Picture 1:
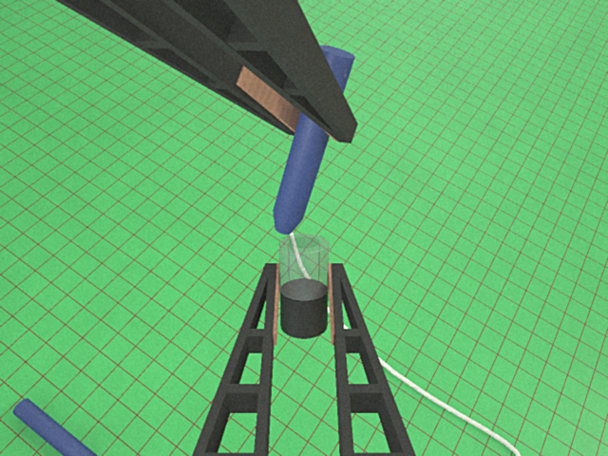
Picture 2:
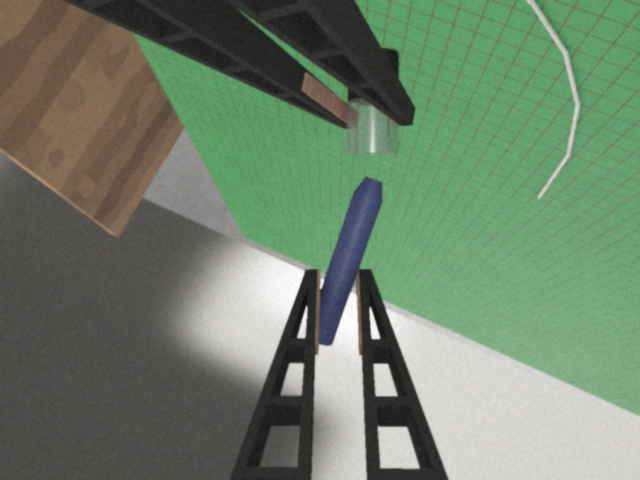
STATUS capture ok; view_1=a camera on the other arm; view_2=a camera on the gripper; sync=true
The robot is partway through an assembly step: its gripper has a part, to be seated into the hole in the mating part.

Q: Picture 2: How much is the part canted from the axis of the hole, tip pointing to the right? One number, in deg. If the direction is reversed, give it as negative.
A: +19

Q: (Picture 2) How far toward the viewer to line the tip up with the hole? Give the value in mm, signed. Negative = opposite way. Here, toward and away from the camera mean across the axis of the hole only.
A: -10.0

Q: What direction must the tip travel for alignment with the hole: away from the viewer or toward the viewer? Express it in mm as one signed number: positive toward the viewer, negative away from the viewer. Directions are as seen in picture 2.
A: -10.0

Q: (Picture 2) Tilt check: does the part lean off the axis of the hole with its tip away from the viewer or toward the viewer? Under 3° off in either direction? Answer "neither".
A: neither
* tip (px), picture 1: [283, 229]
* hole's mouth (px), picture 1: [304, 242]
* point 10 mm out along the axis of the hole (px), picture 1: [304, 211]
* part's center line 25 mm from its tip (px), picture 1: [307, 149]
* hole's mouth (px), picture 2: [372, 154]
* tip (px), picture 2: [373, 179]
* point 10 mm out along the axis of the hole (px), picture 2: [372, 187]
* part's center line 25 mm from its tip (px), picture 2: [346, 260]
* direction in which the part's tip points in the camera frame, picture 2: [0.31, -0.94, -0.17]
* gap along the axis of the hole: 7.3 mm
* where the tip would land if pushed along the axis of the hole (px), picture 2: [374, 153]
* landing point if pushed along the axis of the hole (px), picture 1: [283, 253]

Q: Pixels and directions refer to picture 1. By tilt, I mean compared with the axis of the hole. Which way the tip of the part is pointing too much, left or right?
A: It points too much to the left.

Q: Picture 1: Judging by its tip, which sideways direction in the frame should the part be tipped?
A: Right
